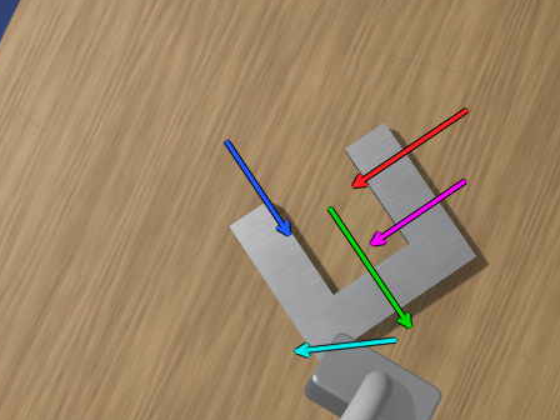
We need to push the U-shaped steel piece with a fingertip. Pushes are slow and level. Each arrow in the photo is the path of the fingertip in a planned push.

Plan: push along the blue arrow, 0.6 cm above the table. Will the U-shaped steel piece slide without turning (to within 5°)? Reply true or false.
false
